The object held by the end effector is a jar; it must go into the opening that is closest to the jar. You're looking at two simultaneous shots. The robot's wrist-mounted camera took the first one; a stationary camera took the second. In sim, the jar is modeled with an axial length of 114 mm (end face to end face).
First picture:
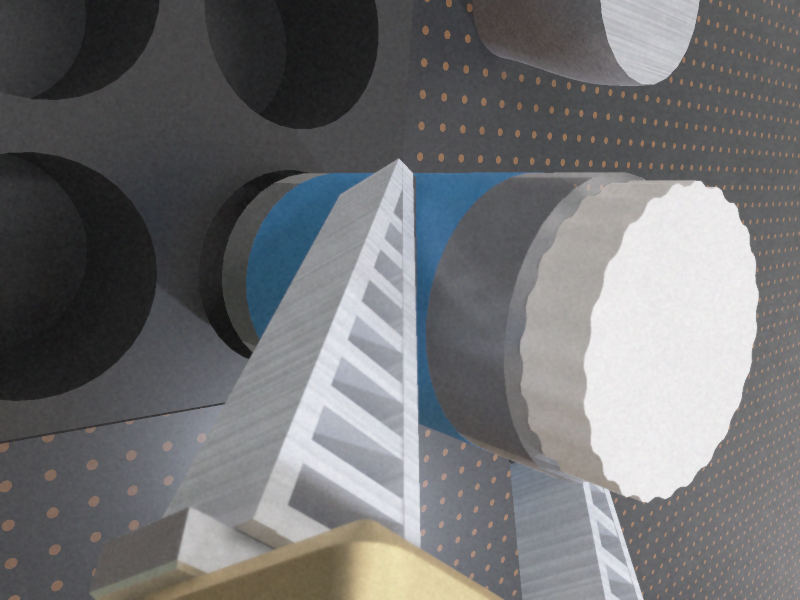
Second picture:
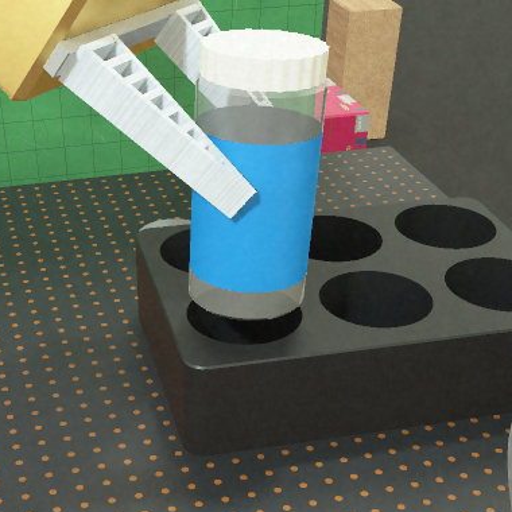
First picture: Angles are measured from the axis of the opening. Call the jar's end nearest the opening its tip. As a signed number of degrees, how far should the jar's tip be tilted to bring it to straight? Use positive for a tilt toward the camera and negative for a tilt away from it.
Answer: +3°

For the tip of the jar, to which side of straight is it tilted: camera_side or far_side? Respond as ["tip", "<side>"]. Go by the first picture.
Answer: ["tip", "far_side"]

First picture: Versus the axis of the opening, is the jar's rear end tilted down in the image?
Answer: no

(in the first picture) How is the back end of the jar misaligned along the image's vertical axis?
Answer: Tilted up
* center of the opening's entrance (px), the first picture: [289, 269]
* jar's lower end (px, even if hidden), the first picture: [309, 273]
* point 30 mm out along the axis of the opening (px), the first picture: [352, 284]
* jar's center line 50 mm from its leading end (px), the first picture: [425, 295]
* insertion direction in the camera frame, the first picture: [-0.67, -0.17, 0.72]
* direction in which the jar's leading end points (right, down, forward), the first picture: [-0.64, -0.13, 0.76]
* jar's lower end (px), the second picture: [245, 295]
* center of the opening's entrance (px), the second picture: [244, 313]
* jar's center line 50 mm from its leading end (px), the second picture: [253, 195]
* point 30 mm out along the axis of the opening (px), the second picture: [246, 258]
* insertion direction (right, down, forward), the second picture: [0.00, 0.75, 0.66]
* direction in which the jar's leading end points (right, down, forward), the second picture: [-0.03, 0.79, 0.62]
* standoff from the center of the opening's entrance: 10.2 mm
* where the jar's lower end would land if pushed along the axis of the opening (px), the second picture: [245, 313]
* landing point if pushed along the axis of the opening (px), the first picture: [289, 268]
